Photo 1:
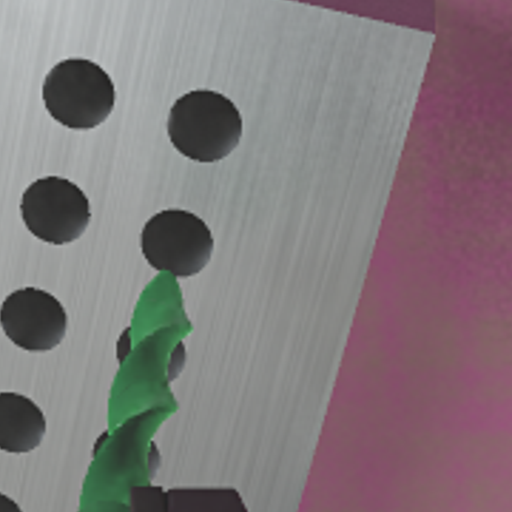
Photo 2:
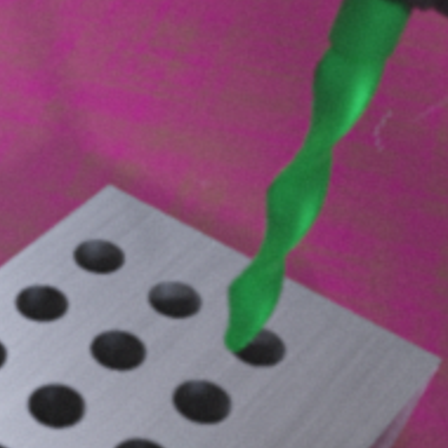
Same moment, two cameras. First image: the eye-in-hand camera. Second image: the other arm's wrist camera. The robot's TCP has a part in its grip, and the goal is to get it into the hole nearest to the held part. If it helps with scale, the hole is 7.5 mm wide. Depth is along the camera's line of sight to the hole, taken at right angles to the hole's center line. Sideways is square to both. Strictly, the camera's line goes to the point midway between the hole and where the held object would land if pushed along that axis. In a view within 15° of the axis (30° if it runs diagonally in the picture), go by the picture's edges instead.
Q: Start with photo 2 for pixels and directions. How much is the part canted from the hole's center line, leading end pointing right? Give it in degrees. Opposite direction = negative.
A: -3

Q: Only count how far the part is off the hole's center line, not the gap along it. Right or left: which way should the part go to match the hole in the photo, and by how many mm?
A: Left, 1.3 mm

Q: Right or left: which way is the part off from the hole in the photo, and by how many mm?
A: Right, 1.3 mm

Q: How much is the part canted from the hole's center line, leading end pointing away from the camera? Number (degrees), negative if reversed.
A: +1
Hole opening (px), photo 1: (176, 243)
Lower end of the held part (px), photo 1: (169, 296)
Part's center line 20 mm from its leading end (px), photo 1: (143, 402)
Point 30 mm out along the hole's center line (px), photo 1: (119, 380)
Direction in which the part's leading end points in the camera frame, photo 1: [0.20, -0.30, 0.93]
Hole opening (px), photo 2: (202, 401)
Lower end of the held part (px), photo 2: (235, 335)
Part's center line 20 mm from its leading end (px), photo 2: (291, 204)
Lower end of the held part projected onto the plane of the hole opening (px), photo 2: (212, 405)
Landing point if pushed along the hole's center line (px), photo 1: (189, 244)
